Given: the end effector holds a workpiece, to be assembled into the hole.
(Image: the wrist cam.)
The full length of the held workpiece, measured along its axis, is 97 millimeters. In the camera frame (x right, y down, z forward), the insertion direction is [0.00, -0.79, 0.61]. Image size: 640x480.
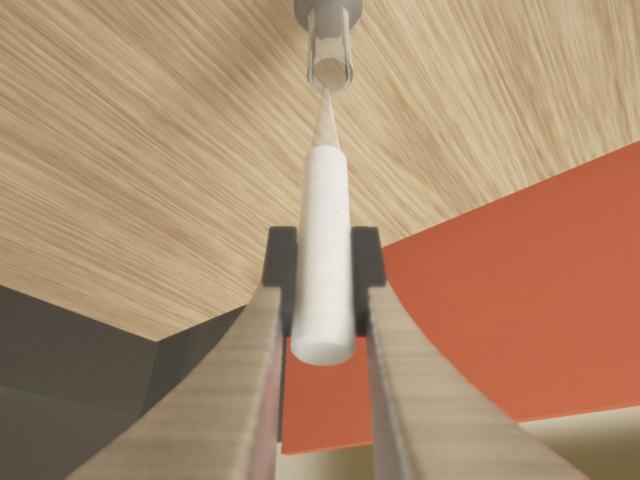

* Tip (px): [325, 89]
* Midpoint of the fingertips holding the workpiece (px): [323, 240]
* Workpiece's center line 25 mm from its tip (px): [325, 131]
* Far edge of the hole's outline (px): [330, 92]
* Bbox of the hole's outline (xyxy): [311, 57, 348, 92]
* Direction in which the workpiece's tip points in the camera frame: [0.01, -0.75, 0.66]
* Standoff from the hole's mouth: 1.4 mm
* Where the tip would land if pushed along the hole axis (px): [325, 87]
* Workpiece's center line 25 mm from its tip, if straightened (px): [326, 135]
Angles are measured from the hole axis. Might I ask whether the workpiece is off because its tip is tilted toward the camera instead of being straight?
No
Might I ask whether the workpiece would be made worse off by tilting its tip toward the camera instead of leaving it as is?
No
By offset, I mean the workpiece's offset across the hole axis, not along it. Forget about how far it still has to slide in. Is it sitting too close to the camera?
No
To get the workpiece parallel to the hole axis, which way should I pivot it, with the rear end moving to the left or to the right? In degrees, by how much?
1° right
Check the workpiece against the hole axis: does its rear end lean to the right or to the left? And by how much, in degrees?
1° left
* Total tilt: 3°
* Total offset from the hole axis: 4.5 mm
